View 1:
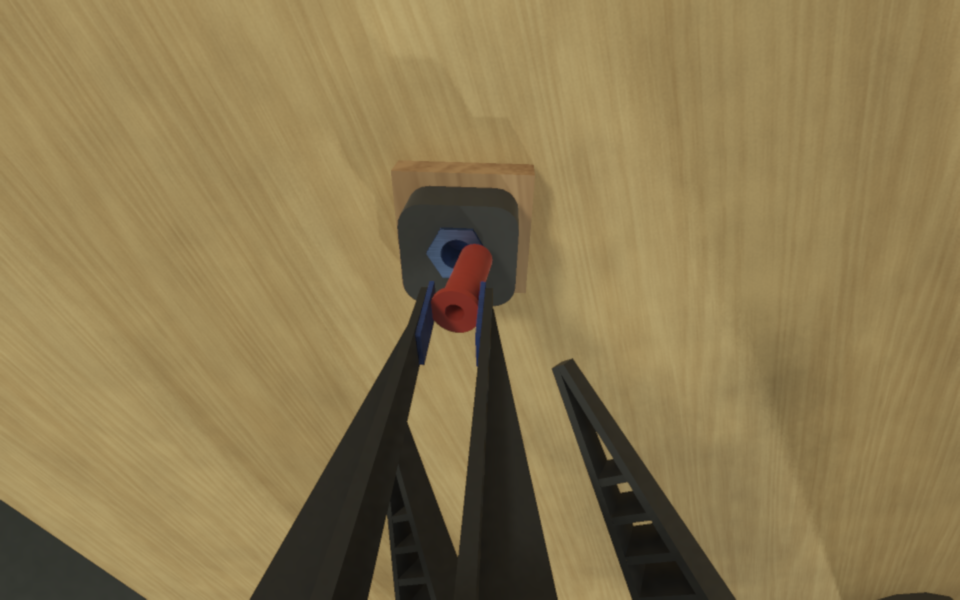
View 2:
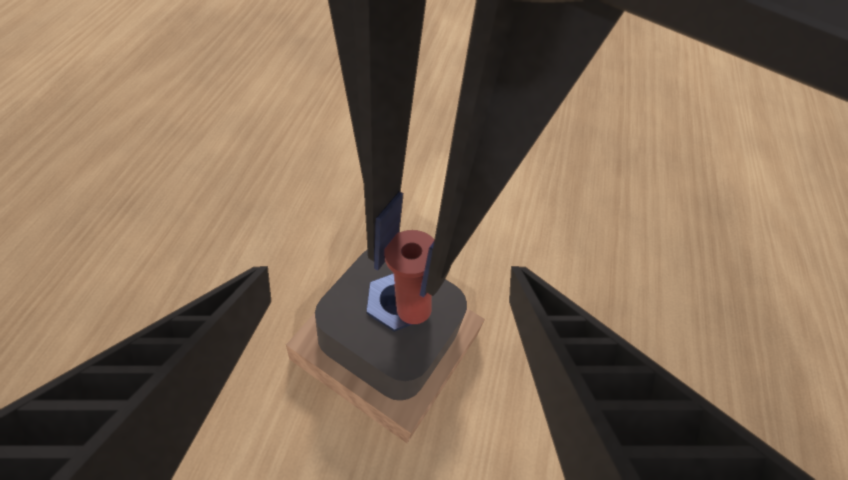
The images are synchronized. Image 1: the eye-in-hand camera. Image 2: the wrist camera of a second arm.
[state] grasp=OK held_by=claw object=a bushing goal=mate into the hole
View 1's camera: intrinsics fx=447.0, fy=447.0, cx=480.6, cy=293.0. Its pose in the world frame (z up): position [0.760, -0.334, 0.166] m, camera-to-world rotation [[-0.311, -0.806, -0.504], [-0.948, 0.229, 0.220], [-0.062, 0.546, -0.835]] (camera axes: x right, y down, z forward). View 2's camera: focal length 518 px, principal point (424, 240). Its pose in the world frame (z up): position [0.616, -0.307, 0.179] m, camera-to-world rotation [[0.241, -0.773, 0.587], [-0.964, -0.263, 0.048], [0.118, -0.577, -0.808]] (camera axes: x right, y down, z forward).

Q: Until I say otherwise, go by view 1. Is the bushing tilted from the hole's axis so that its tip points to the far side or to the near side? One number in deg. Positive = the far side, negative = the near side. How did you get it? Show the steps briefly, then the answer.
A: Tip at (476, 258)
30 mm back along its center line: (455, 311)
If it were straight, that would be at (468, 309)
The difference has a component of 4.7 px to the far side
At about 2.88 px/mm, that's 4.7 / 2.88 = 1.6 mm
Its back end leans asin(1.6 / 30) = 3° that way, so its tip points to the near side
So: -3
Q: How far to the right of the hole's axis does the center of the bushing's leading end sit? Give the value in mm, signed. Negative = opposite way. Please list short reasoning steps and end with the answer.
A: Tip at (476, 258), hole at (457, 254)
Gap along the axis ≈ 1.5 mm
Pushed straight in, it lands at (476, 256)
Its miss has a component of 19.5 px right
Scale that way ≈ 2.95 px/mm
Offset = 19.5 / 2.95 = 6.6 mm
So: 6.6
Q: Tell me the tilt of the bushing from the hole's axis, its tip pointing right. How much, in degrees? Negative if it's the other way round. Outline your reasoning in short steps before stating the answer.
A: Tip at (476, 258)
30 mm back along its center line: (455, 311)
If it were straight, that would be at (468, 309)
The difference has a component of 13.0 px left
At about 3.55 px/mm, that's 13.0 / 3.55 = 3.7 mm
Its back end leans asin(3.7 / 30) = 7° that way, so its tip points right
So: 7
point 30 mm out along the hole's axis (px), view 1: (445, 304)
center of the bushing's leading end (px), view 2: (414, 308)
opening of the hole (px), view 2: (397, 299)
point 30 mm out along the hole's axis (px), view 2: (405, 246)
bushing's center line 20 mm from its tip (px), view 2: (412, 273)
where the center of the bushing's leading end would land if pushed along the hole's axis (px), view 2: (413, 311)
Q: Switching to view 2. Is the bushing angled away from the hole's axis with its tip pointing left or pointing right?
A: right
